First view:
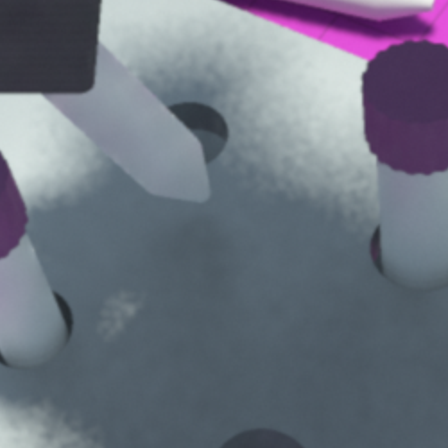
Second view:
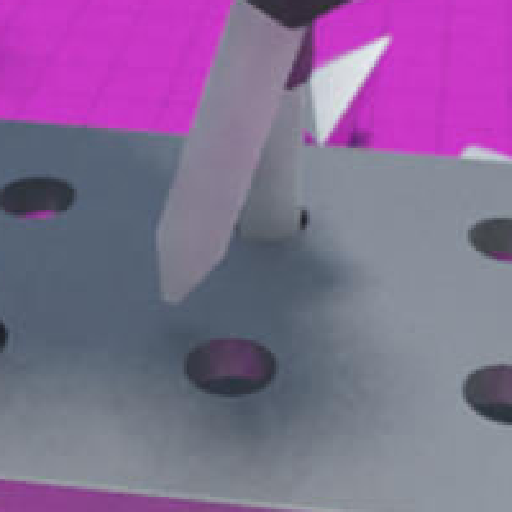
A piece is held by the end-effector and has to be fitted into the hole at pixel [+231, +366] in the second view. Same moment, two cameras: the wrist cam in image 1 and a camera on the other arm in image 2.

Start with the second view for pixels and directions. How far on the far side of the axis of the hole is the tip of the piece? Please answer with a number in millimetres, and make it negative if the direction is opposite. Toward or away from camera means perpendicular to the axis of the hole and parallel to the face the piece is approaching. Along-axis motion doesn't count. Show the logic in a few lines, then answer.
The second view: bottom at (171, 299), hole at (231, 366)
The first view: bottom at (202, 194), hole at (185, 135)
Let g be the gap along the axis, d the offset away from the second view's camera, and s the offset to the right in the second view
s ≈ -6.7 mm
In the second view it looks 7.8 mm out along the axis: 0.78 g + 0.63 d + 0.02 s = 7.8
In the first view it looks -7.1 mm out along the axis: 0.62 g - 0.65 d + 0.45 s = -7.1
Solving: g = 2.9 mm, d = 9.0 mm
Answer: 9.0
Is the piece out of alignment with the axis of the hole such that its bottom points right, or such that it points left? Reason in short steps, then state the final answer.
Bottom at (171, 299)
30 mm back along its center line: (254, 58)
If it were straight, that would be at (162, 63)
The difference has a component of 92.4 px right
At about 9.54 px/mm, that's 92.4 / 9.54 = 9.7 mm
Its upper end leans asin(9.7 / 30) = 19° that way, so its bottom points left
Answer: Left
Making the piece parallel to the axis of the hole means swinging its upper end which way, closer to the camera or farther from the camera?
Closer
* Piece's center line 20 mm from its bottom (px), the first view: (109, 105)
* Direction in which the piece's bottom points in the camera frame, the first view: [0.59, 0.54, 0.60]
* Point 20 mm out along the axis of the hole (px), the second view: (230, 216)
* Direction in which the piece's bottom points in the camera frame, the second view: [-0.33, 0.85, 0.40]
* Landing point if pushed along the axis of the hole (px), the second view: (171, 319)
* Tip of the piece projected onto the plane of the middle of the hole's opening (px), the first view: (206, 208)
